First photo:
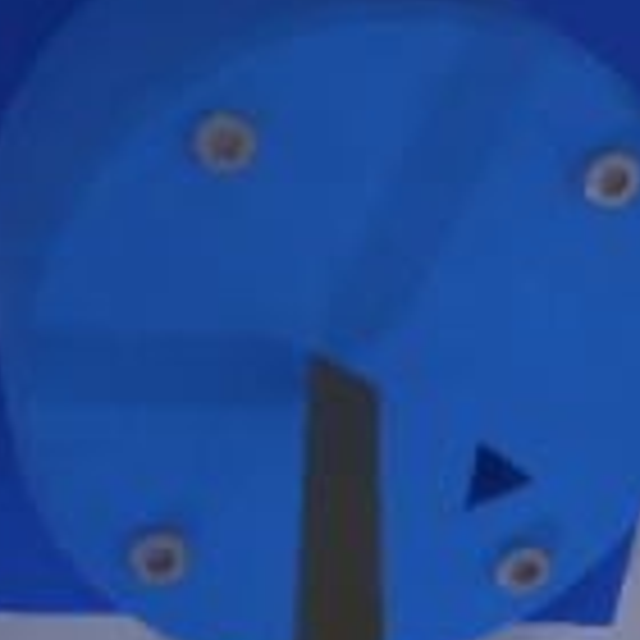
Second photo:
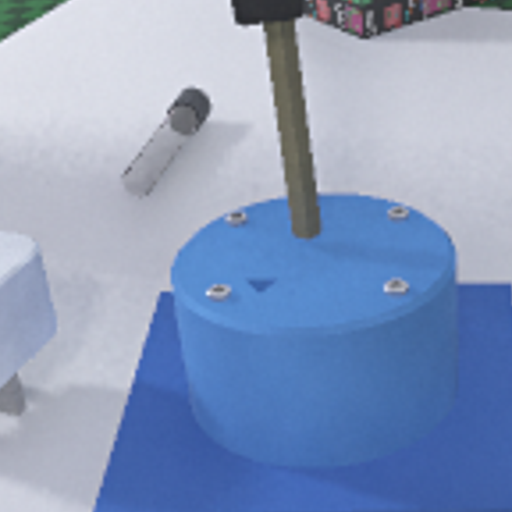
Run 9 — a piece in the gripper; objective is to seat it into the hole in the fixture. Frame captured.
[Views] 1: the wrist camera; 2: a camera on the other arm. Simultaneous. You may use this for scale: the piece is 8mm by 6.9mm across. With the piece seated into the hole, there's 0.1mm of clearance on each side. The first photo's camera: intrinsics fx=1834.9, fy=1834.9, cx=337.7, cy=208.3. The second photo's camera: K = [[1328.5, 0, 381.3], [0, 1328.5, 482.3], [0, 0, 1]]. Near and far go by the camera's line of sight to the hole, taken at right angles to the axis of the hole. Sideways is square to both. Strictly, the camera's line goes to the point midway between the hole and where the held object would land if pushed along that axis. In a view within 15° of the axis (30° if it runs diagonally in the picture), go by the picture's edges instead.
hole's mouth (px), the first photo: x=493, y=478
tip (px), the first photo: x=332, y=383
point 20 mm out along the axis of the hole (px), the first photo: x=558, y=576
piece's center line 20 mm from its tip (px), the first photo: x=329, y=487
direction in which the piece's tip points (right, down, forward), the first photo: [0.01, -0.38, 0.93]
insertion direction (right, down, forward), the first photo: [-0.24, -0.34, 0.91]
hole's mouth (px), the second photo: x=261, y=284
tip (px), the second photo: x=308, y=236
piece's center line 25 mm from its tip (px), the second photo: x=295, y=141
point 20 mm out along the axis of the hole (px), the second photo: x=252, y=212
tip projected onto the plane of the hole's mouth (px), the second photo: x=309, y=244
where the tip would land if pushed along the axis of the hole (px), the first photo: x=326, y=374
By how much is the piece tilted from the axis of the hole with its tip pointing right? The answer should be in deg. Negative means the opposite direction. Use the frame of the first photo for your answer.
13.3
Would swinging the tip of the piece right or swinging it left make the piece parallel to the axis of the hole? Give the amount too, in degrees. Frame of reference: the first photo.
left, 13.3 degrees
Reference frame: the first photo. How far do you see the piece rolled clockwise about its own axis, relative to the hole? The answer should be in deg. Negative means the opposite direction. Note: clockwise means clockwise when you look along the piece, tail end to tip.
-9.5
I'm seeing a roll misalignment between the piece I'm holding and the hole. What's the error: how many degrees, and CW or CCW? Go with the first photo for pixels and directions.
9.5° CCW
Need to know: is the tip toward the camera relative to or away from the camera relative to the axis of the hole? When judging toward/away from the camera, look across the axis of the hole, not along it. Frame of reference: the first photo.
toward
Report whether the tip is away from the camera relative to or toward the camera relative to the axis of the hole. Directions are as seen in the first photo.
toward
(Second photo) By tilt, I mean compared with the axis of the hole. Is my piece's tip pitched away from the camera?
No.
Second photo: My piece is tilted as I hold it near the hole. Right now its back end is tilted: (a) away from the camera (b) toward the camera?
a
